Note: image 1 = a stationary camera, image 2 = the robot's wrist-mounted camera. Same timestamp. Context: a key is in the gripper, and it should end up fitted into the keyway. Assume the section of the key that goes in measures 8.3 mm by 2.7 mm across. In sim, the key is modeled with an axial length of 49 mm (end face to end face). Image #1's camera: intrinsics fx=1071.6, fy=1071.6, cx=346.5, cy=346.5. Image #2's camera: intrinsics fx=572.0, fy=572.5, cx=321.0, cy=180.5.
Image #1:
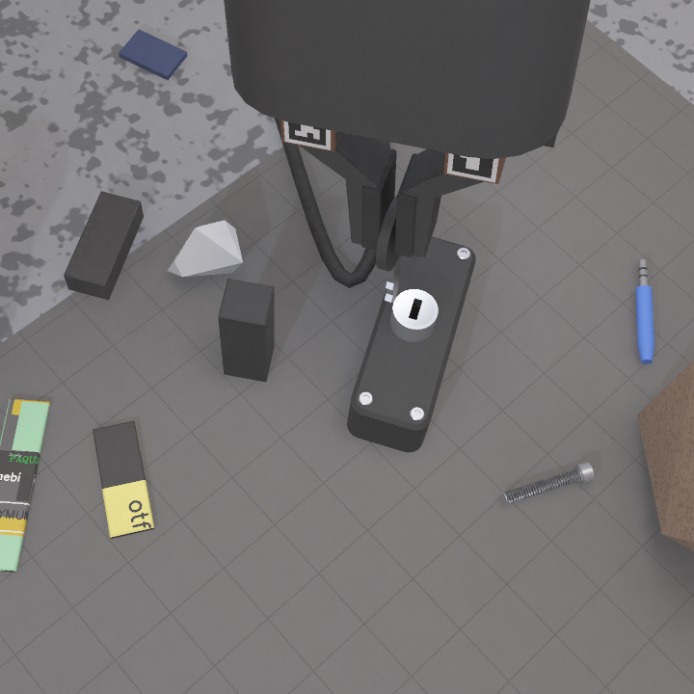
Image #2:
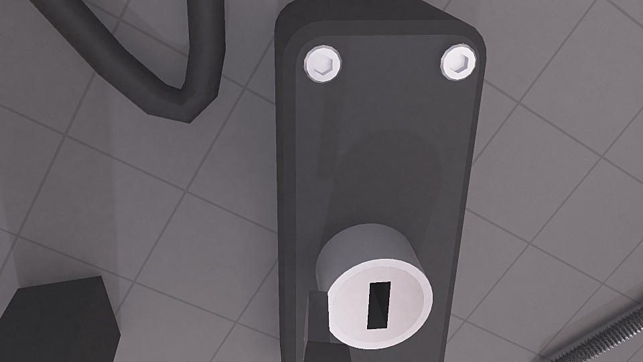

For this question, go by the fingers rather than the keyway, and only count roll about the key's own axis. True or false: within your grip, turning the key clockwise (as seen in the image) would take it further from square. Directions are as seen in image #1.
True
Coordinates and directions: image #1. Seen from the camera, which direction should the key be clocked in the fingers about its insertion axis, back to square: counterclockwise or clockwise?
counterclockwise
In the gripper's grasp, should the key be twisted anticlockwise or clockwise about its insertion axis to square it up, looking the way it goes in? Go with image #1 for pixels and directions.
Anticlockwise
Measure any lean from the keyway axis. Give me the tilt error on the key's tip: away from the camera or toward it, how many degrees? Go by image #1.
Toward the camera, 11°
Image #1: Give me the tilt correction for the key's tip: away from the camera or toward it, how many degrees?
Away from the camera, 11°
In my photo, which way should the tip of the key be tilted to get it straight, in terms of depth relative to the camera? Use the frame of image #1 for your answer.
Away from the camera
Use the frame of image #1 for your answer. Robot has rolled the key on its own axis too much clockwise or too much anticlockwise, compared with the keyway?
clockwise
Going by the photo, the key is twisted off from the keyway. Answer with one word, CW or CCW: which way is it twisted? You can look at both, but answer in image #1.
CW
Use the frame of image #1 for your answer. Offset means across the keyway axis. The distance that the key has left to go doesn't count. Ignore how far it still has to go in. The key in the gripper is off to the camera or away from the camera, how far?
Away from the camera, 1.6 mm.
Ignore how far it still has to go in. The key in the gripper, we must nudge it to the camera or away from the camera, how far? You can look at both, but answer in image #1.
To the camera, 1.6 mm.
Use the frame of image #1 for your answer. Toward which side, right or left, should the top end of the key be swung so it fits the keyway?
right
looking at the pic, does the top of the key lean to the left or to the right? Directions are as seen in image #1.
left
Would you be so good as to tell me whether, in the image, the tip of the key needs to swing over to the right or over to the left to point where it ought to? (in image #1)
It needs to swing 6° over to the left.
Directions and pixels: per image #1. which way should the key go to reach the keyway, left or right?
right
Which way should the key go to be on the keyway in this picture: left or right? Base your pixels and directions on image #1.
right
